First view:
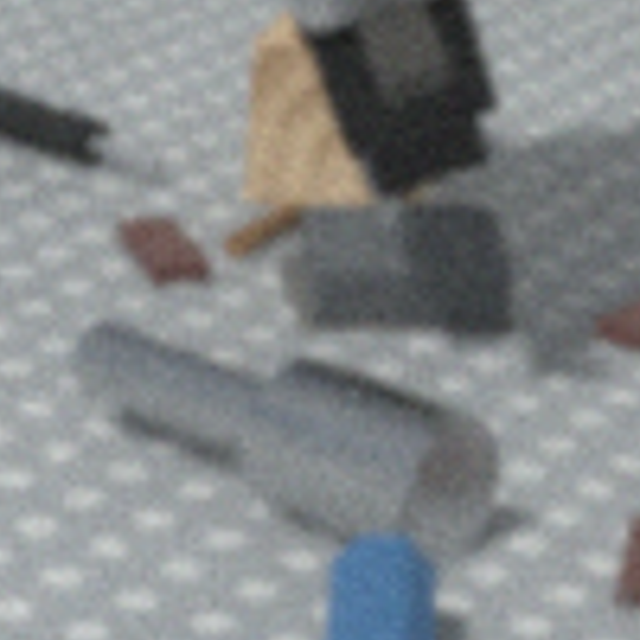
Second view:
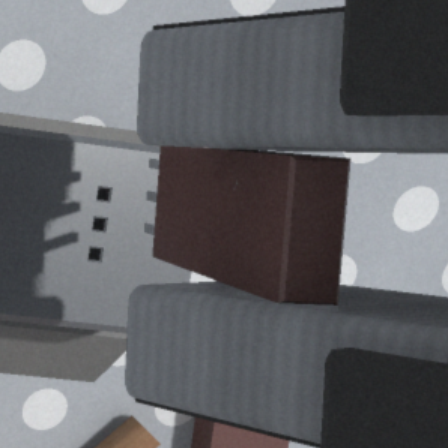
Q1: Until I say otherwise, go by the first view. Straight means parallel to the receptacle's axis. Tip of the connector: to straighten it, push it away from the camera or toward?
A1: Away

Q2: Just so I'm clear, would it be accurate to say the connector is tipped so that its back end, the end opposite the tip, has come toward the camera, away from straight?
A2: No

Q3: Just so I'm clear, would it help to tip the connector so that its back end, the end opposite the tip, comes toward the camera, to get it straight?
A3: Yes

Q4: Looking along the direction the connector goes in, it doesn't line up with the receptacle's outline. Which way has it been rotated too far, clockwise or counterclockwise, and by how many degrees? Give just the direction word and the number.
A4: counterclockwise 5

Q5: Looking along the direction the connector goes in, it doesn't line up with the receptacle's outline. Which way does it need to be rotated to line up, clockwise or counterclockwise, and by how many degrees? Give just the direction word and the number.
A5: clockwise 5

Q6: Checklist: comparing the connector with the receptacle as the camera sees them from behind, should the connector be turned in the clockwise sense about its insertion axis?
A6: Yes

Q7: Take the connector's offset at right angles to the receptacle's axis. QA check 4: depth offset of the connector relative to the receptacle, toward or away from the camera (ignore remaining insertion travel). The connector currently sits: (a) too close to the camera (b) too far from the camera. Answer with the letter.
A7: a

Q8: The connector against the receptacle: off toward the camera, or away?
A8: toward the camera

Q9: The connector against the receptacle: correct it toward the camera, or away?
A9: away

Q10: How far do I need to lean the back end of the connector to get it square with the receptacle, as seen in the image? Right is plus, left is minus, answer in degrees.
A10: -10°

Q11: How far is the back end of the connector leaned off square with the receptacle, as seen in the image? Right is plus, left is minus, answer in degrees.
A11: 10°
